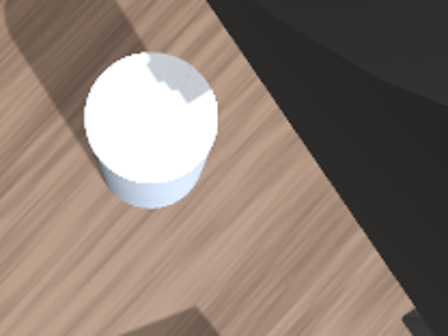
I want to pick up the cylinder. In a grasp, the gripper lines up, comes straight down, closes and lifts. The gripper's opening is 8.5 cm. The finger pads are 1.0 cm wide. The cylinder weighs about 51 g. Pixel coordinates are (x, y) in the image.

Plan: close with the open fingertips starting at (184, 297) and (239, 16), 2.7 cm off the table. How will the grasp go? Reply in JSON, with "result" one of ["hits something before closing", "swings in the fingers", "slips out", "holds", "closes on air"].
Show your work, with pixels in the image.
Way in: clear.
The fingers overlap it by 3.5 cm from their tips.
They meet a corner or a slope.
That's too steep for friction to hold.
Answer: {"result": "slips out"}
